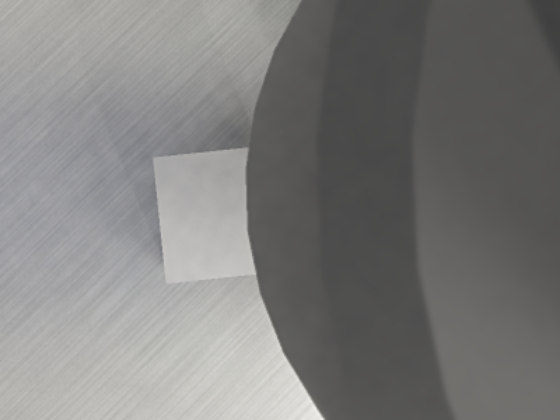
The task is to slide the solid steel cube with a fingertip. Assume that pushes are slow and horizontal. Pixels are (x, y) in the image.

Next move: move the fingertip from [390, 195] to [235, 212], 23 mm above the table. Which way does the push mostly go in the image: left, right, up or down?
left

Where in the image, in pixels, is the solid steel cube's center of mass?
[218, 212]

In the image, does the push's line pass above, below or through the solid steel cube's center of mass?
Through it

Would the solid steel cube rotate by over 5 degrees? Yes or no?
No
